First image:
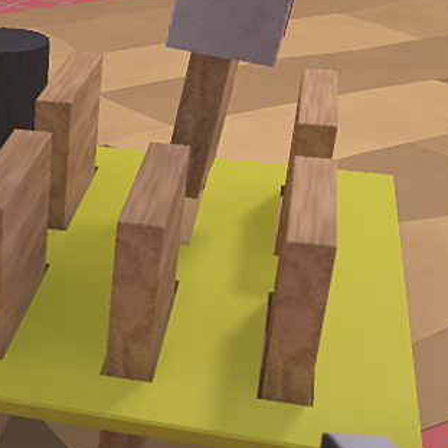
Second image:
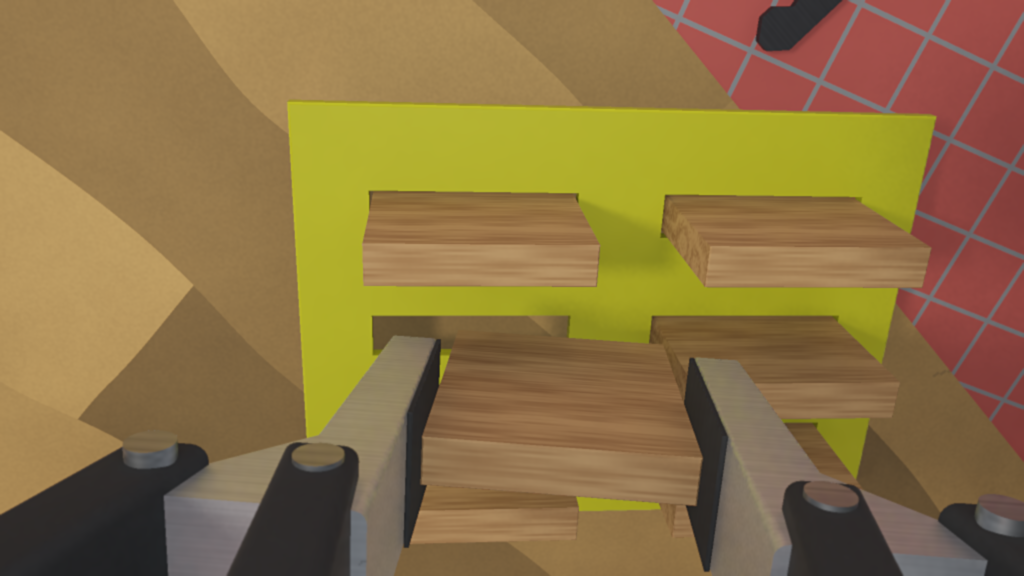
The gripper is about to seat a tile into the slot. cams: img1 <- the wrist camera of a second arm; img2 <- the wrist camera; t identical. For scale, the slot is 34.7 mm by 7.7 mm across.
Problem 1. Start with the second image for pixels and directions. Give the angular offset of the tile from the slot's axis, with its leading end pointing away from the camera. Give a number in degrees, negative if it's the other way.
8

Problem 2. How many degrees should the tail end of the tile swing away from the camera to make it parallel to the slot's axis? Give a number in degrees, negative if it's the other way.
8

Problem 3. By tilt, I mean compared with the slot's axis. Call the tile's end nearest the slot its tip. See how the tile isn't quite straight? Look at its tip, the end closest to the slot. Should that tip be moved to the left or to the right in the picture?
Left

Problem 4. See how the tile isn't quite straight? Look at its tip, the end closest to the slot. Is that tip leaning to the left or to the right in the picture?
Right

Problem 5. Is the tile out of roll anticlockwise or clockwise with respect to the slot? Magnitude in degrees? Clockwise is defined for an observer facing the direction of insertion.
clockwise, 1°
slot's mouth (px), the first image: x=178, y=207
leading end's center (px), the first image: x=189, y=174
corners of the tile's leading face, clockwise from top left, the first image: x=181, y=151, x=215, y=158, x=197, y=200, x=159, y=191
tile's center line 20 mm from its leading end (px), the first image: x=215, y=62
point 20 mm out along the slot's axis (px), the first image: x=189, y=107
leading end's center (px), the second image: x=558, y=355
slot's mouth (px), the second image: x=471, y=335
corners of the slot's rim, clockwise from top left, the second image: x=371, y=315, x=570, y=315, x=567, y=354, x=372, y=355
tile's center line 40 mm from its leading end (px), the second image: x=559, y=470
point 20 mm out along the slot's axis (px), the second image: x=477, y=390
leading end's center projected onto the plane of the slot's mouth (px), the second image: x=549, y=324
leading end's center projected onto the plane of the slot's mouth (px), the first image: x=182, y=236

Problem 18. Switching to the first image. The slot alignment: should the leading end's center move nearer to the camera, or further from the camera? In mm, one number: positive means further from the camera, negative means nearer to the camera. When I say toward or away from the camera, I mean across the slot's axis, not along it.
13.9

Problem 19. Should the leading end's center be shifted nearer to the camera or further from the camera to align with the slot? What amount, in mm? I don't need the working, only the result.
further, 13.9 mm

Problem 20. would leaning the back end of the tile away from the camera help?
no
